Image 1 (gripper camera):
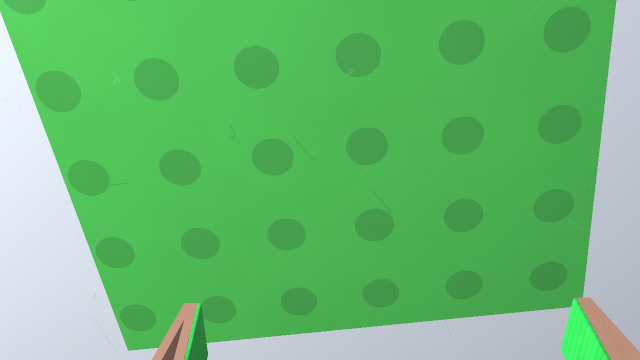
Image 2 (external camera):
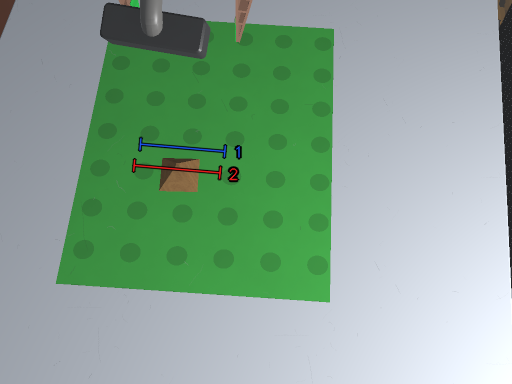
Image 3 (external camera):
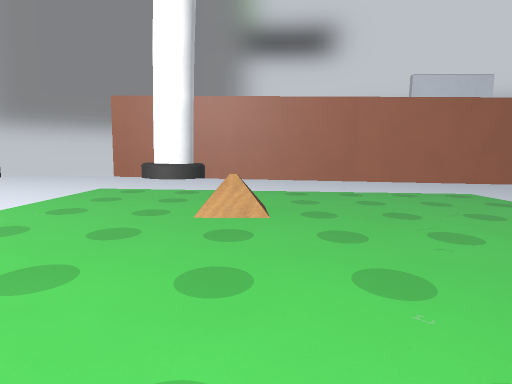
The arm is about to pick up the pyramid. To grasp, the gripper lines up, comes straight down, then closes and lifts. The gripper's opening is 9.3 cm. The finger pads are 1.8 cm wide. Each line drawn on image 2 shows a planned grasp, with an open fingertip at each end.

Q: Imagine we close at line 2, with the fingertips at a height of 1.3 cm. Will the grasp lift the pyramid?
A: No
